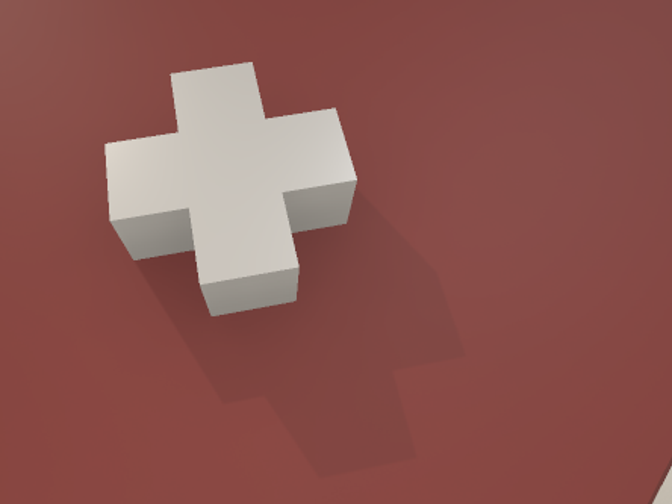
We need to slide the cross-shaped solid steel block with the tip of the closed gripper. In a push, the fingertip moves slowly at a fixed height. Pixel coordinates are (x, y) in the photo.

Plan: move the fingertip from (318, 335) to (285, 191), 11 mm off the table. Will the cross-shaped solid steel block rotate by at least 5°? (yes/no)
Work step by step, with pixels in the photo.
In the photo, it goes mostly up.
The center of mass is at (232, 185). Projected to the push's height, it's at (233, 190).
The push's line passes right of the center of mass.
Pushing up, right of the center of mass, turns it counterclockwise.
Answer: yes
